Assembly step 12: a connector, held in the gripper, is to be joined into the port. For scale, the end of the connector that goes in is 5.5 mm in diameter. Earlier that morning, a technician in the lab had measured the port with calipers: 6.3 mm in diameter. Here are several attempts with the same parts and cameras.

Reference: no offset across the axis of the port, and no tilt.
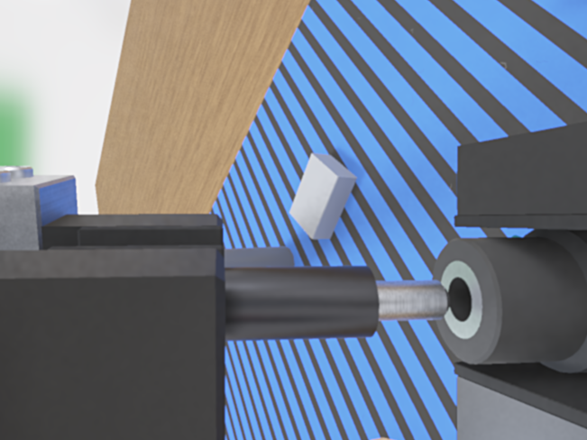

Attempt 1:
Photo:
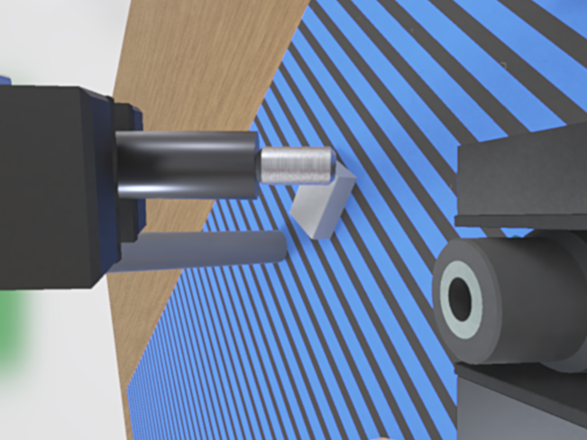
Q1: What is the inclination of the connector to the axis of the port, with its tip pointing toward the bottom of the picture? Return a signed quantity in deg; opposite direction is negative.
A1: +2

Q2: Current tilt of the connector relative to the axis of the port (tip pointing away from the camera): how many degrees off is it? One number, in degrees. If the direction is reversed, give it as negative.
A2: -10
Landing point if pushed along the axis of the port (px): [454, 166]
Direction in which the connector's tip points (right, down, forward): [1.00, 0.02, -0.10]

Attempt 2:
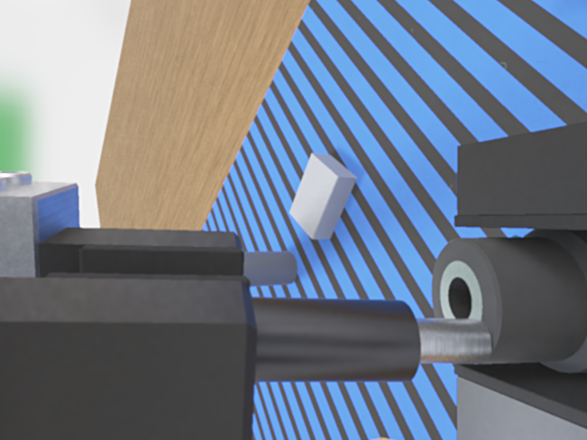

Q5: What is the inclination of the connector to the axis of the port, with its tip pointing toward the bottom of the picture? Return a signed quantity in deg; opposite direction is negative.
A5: +2

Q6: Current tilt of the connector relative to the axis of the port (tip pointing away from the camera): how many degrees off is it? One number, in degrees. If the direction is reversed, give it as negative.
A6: +3
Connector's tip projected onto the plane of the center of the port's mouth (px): [485, 341]
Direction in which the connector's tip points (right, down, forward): [0.99, 0.04, 0.12]

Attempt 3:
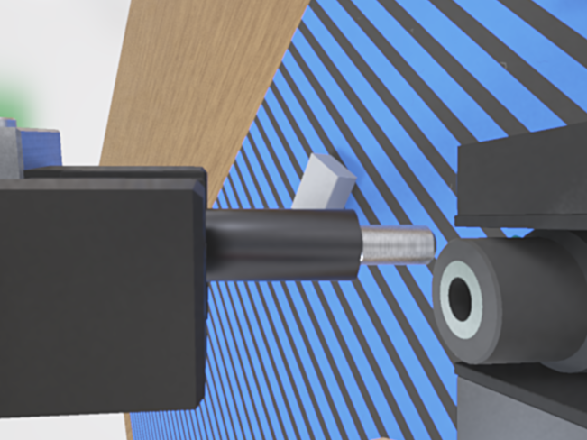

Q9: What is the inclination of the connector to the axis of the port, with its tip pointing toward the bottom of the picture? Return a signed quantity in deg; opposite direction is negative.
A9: +1

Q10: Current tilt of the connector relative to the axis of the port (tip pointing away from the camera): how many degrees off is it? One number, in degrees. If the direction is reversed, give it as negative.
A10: -2
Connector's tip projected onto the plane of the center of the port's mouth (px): [464, 244]
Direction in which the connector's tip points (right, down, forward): [1.00, 0.00, 0.04]
